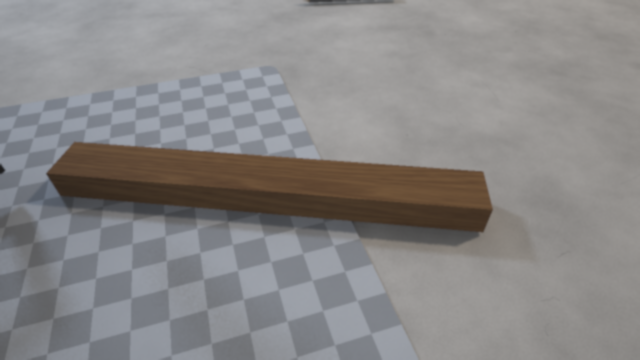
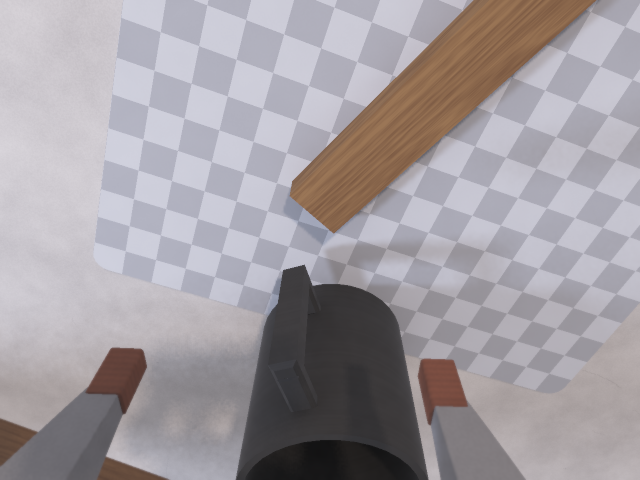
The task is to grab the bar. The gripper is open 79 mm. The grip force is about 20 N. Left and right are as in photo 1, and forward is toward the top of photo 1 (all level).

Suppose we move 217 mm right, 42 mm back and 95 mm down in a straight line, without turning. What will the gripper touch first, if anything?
Nothing
